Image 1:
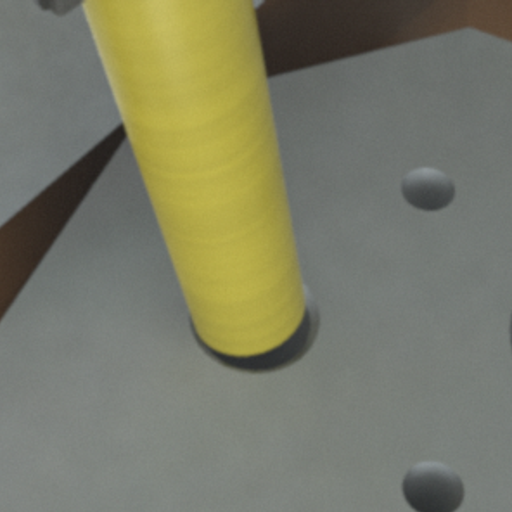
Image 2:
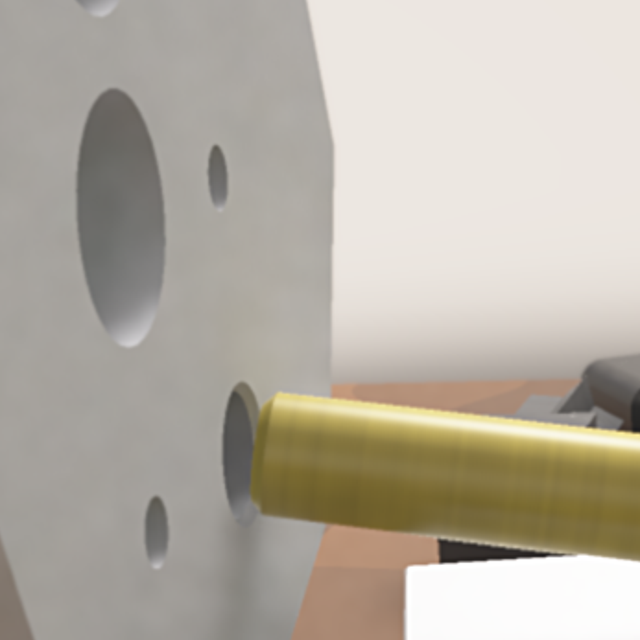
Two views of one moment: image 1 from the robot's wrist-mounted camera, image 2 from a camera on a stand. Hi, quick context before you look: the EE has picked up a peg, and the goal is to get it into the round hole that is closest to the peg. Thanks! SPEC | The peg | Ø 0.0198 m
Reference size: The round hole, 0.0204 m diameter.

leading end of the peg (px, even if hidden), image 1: (250, 314)
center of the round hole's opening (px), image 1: (254, 317)
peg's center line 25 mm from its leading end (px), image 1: (225, 219)
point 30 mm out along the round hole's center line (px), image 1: (270, 205)
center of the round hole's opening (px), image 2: (244, 454)
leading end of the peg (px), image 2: (258, 452)
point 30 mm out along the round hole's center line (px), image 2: (431, 450)
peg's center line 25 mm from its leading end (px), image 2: (415, 471)
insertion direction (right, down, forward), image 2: [-0.94, 0.02, 0.35]
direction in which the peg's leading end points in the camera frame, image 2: [-0.98, -0.12, 0.17]
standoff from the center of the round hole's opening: 2.0 mm
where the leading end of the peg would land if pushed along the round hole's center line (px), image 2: (246, 453)
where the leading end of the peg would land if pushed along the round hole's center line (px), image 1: (249, 320)

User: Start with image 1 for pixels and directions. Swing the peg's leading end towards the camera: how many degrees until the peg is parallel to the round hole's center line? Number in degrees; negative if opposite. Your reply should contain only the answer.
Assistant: -1

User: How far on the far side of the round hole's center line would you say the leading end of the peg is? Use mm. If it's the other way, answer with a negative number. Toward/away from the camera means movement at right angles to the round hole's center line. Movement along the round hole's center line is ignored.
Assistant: -0.9

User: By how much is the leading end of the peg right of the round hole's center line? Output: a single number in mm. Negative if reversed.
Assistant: -0.8

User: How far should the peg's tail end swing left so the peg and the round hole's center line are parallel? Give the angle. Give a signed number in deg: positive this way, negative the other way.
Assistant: -13

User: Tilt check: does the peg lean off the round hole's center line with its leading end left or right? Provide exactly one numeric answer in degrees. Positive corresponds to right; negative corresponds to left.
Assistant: 13
